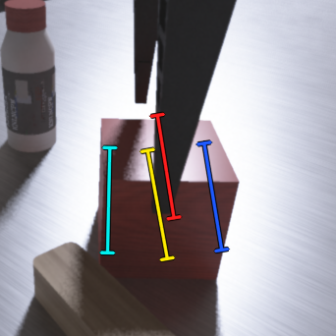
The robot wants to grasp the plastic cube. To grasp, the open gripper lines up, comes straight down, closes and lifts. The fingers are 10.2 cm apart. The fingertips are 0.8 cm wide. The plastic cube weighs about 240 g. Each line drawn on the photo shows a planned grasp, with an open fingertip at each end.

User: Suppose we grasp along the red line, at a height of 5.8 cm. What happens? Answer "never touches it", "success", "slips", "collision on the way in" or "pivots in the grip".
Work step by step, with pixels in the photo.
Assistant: Open fingertips: (173, 217) and (157, 115)
Way in: clear.
The fingers overlap it by 0.6 cm from their tips.
Width at the pads: 6.4 cm
Once gripped, the pads press on it head-on.
Weight: about 240 g
Center of mass: (157, 195), 0.1 cm horizontally from the middle of where it's gripped
The pads can hold that.
Answer: success
